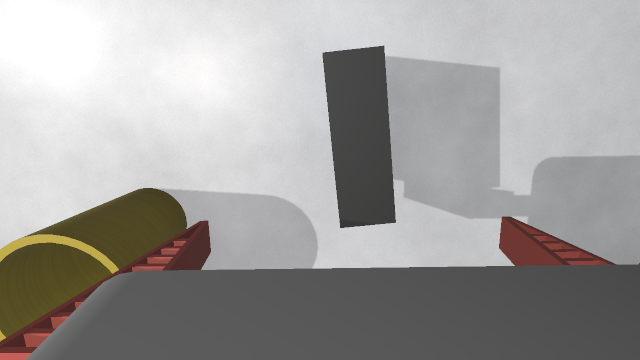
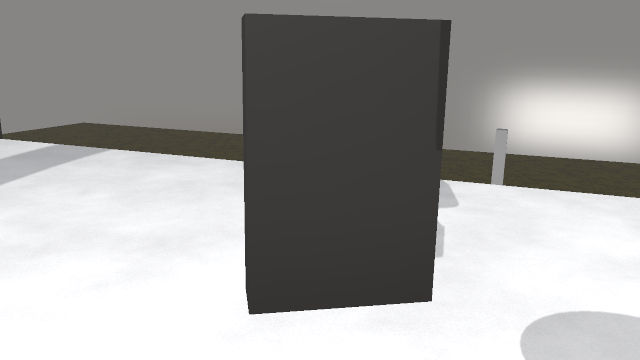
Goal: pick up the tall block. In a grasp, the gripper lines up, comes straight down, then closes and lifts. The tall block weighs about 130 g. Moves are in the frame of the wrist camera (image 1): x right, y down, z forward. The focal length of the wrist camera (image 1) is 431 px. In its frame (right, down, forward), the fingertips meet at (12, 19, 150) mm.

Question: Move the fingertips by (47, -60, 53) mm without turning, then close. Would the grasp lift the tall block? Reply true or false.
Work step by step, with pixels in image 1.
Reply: Open fingertips: (337, 93) and (552, 90)
Their height above the table: 52 mm
Way in: a finger hits the tall block at (341, 85).
Answer: false

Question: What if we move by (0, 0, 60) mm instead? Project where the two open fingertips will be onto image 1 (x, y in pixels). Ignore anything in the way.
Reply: (240, 220) and (448, 217)

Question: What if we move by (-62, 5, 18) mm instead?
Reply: (62, 242) and (320, 238)

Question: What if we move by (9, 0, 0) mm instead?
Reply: (234, 236) and (525, 232)

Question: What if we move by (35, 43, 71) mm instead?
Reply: (314, 302) and (511, 299)
